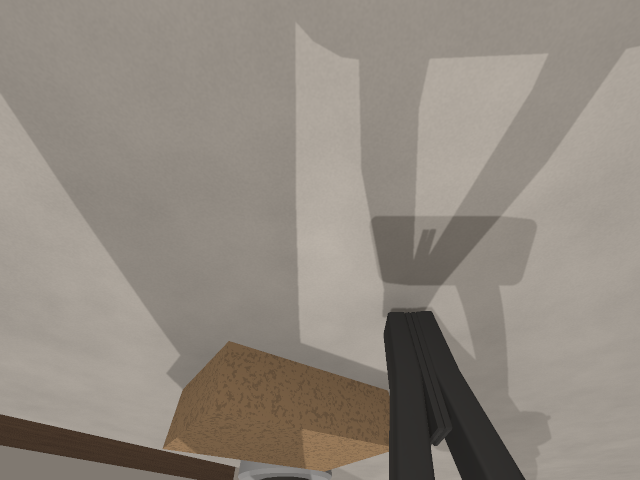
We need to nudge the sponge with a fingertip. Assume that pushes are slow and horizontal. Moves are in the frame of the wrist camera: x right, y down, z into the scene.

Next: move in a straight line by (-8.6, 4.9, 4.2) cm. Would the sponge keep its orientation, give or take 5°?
No.

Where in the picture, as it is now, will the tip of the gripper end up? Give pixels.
(232, 389)

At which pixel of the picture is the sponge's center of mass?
(284, 417)

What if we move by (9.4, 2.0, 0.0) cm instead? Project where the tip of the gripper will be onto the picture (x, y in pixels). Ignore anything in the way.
(631, 372)

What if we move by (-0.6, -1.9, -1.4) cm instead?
(402, 283)

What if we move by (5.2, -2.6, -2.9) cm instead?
(601, 269)

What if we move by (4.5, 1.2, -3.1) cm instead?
(585, 393)

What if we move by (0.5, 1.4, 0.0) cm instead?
(419, 356)

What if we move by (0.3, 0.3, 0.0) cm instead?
(413, 330)

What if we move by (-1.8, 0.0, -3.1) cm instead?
(379, 354)
